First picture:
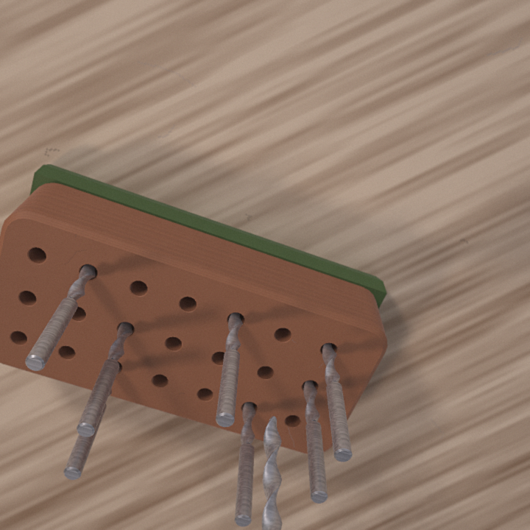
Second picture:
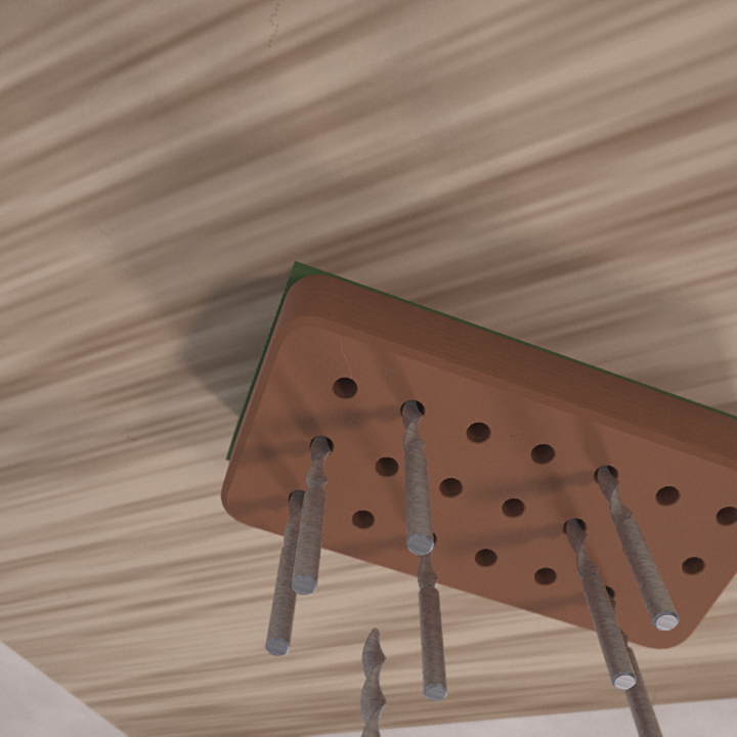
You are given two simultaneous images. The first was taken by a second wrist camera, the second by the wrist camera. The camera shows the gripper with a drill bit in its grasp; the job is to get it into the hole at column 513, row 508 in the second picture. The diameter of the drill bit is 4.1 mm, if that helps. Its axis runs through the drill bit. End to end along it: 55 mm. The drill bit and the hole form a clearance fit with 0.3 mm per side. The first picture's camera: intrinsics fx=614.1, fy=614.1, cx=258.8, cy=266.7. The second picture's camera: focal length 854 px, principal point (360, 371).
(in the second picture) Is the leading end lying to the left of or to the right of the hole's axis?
left
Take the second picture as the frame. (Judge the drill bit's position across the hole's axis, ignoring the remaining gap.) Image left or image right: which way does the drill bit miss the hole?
Image left
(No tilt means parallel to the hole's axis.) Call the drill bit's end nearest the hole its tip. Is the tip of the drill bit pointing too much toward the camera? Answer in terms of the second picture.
No
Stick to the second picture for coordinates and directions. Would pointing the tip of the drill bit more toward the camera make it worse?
No
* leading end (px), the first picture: (272, 422)
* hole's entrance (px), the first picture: (173, 344)
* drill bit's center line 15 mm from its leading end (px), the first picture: (272, 476)
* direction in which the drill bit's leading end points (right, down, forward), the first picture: [0.02, -0.56, 0.83]
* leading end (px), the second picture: (374, 637)
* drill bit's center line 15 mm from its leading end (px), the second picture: (373, 698)
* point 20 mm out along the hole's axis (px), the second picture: (527, 572)
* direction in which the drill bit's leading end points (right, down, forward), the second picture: [0.02, -0.34, 0.94]
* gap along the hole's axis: 34.9 mm
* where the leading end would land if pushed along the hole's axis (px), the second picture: (376, 515)
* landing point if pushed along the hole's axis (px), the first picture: (273, 338)
